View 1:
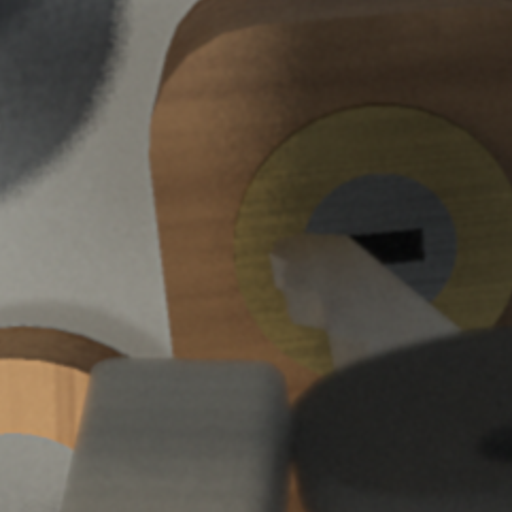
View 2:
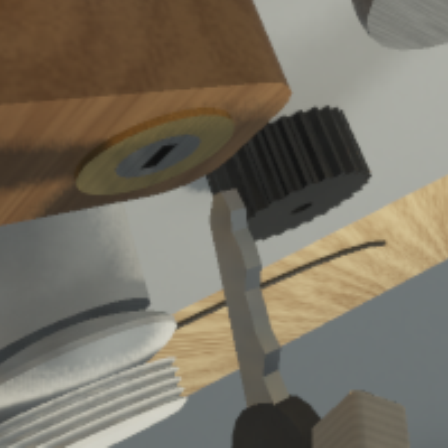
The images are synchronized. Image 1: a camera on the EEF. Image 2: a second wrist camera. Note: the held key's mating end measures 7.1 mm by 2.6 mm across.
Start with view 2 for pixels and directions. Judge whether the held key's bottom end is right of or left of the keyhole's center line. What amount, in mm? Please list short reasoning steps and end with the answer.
Tip at (224, 191), keyhole at (158, 156)
Gap along the axis ≈ 10.1 mm
Pushed straight in, it lands at (203, 129)
Its miss has a component of 50.6 px right
Scale that way ≈ 6.86 px/mm
Offset = 50.6 / 6.86 = 7.4 mm
Answer: right, 7.4 mm
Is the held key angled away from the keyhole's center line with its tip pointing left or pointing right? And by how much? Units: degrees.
right, 7°
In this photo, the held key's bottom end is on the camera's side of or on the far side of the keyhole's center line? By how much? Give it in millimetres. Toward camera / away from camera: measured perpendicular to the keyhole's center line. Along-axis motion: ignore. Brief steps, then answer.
View 2: tip at (224, 191), keyhole at (158, 156)
View 1: tip at (293, 252), keyhole at (380, 248)
Let g be the gap along the axis, d the offset away from view 2's camera, and s the offset to the right in view 2
s ≈ 7.4 mm
In view 2 it looks 8.2 mm out along the axis: 0.94 g + 0.33 d - 0.01 s = 8.2
In view 1 it looks -6.4 mm across the axis (right is positive): 0.92 d - 0.38 s = -6.4
Solving: g = 10.2 mm, d = -3.9 mm
Answer: camera's side, 3.9 mm
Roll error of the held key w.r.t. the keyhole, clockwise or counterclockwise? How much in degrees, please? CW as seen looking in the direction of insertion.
counterclockwise, 4°
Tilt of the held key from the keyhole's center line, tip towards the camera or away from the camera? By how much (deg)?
towards, 11°
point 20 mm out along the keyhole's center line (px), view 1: (409, 334)
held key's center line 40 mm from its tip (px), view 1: (501, 457)
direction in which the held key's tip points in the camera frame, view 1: [-0.36, -0.22, 0.91]
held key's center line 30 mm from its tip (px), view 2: (274, 424)
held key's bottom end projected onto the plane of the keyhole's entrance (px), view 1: (287, 215)
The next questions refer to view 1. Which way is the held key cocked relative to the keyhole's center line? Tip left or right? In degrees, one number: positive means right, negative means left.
-13
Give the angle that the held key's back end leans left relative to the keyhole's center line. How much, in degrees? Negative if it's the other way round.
-13
